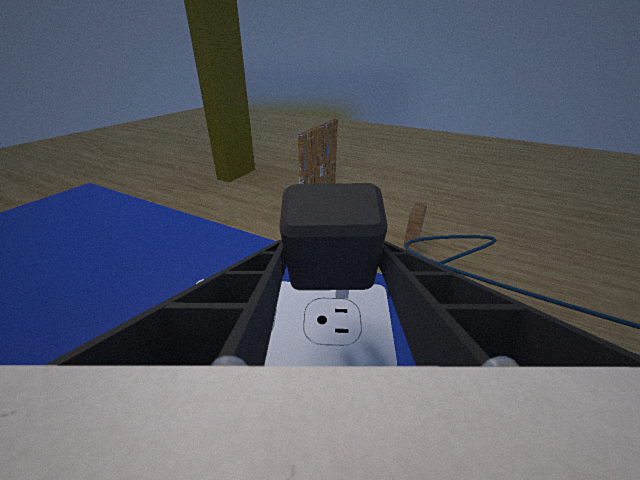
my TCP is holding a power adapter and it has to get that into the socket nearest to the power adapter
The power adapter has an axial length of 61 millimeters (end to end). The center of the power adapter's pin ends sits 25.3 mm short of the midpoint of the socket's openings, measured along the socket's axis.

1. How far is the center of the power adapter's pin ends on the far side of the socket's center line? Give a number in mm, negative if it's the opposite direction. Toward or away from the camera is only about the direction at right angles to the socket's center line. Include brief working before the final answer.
Tip at [331, 286], socket at [332, 320]
Gap along the axis ≈ 25.3 mm
Pushed straight in, it lands at [329, 313]
Its miss has a component of 6.9 px further from the camera
Scale that way ≈ 1.54 px/mm
Offset = 6.9 / 1.54 = 4.5 mm
Answer: 4.5

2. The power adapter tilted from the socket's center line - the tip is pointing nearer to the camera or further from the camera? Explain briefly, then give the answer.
If it were straight, the power adapter would be seen about 37° from end-on
It's seen about 29° from end-on
Its back end leans 37 - 29 = 8° nearer to the camera, so its tip points further from the camera
Answer: further

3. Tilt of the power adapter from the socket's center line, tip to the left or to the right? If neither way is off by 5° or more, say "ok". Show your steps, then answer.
Tip at [331, 286]
50 mm back along its center line: [332, 222]
If it were straight, that would be at [335, 210]
The difference has a component of 2.3 px to the left
At about 2.54 px/mm, that's 2.3 / 2.54 = 0.9 mm
Its back end leans asin(0.9 / 50) = 1° that way, so its tip points to the right
Answer: ok

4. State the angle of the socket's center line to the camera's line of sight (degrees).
31°

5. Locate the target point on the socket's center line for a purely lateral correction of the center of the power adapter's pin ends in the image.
[334, 293]
